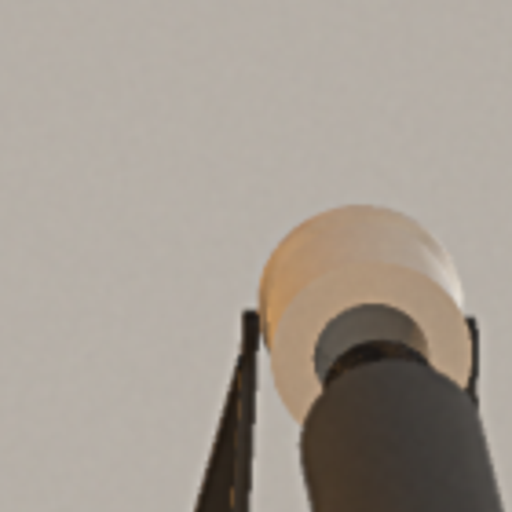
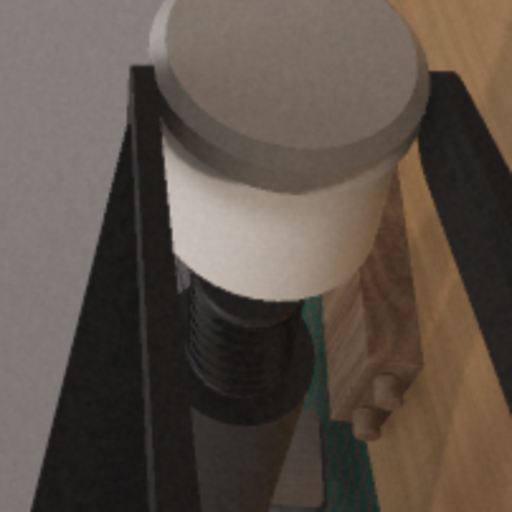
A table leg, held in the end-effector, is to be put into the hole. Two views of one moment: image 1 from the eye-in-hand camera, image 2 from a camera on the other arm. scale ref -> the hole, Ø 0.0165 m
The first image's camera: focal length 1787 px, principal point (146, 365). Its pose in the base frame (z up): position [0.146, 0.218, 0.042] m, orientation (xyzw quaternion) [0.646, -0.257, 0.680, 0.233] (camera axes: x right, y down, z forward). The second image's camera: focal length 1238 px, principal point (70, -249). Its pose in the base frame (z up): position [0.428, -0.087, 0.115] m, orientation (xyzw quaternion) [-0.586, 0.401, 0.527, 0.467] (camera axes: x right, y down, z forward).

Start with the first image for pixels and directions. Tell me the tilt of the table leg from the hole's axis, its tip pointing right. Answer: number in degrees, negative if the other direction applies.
+0.2

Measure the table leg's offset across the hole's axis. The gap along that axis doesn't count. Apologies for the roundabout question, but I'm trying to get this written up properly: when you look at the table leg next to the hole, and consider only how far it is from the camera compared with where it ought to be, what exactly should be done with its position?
Move it farther from the camera

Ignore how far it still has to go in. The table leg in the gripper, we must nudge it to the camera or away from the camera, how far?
Away from the camera, 2.1 mm.
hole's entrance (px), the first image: (371, 358)
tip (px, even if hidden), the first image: (379, 392)
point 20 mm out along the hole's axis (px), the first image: (382, 408)
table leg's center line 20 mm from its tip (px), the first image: (392, 449)
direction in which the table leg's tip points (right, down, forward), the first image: [0.04, -0.33, 0.94]
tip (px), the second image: (249, 270)
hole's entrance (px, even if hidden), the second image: (263, 194)
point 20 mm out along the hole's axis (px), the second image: (246, 285)
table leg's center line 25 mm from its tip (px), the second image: (232, 367)
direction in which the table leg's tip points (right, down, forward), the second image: [0.02, -0.82, -0.58]
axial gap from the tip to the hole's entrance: 19.7 mm
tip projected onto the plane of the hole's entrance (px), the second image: (265, 180)
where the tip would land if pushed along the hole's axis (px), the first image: (367, 344)
